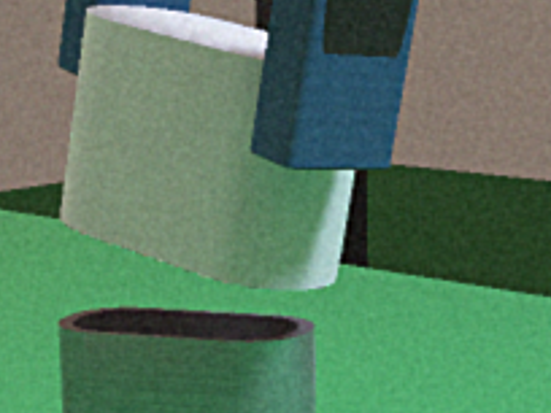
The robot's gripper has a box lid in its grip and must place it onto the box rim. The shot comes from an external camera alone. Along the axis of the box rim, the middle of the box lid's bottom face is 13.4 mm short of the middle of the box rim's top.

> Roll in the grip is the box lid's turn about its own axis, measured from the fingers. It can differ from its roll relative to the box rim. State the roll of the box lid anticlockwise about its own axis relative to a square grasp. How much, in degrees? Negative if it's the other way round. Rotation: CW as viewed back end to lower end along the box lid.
19
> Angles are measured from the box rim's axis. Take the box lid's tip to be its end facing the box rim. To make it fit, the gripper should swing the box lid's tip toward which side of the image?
Right
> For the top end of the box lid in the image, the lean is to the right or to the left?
right
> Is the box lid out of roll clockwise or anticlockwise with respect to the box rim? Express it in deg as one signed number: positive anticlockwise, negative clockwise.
-16
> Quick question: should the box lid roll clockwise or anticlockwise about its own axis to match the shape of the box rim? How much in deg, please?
anticlockwise, 16 degrees
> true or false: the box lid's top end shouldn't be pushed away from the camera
false
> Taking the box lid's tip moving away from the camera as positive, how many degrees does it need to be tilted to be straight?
-4°
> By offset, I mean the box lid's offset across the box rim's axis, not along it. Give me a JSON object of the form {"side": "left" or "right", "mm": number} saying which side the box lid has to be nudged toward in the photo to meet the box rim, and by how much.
{"side": "left", "mm": 2.1}
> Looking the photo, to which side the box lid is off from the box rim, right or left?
Right
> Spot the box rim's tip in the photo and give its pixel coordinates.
[184, 323]
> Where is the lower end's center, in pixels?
[195, 247]
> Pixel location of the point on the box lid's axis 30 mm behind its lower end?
[223, 60]
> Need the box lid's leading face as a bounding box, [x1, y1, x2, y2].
[60, 207, 335, 292]
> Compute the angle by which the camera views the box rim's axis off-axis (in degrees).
78 degrees
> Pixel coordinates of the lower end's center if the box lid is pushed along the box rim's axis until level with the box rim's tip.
[197, 330]
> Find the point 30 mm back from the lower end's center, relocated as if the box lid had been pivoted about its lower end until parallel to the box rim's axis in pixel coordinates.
[189, 57]
